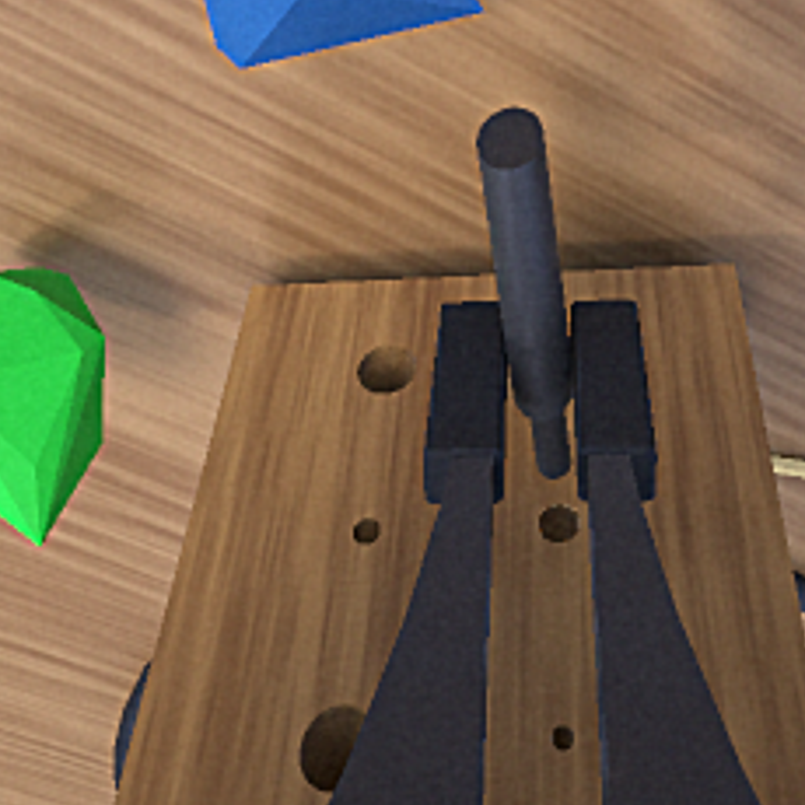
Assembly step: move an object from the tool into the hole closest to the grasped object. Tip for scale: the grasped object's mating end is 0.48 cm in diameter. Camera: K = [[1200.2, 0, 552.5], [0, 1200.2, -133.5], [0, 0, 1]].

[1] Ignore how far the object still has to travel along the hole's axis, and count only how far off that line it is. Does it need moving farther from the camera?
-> No.
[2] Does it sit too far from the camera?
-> Yes.
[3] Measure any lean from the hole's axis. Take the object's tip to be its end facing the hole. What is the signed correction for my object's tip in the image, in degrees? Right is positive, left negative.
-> -3°
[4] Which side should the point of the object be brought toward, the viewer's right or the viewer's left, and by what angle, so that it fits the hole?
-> The viewer's left, 3°
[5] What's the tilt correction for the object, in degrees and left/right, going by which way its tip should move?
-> 3° left
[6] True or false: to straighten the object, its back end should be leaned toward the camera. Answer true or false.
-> true
